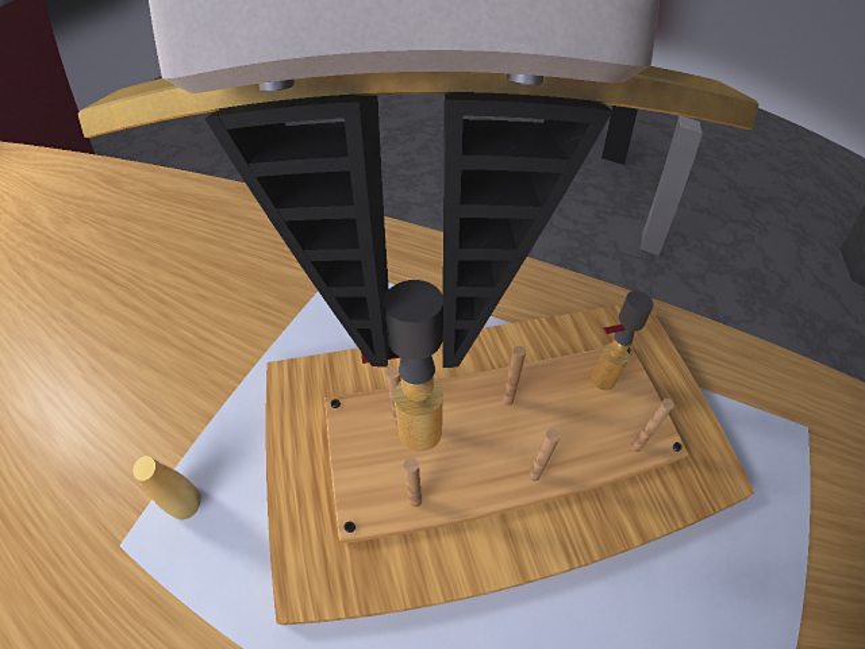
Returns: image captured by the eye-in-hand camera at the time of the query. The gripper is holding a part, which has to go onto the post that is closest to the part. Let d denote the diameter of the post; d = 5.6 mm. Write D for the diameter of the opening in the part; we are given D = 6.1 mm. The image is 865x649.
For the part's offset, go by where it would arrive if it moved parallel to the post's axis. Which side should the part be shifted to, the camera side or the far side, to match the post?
The camera side, 1 mm.

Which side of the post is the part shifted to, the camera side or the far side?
The far side, 1 mm.

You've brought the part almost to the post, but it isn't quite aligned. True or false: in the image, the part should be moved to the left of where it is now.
True
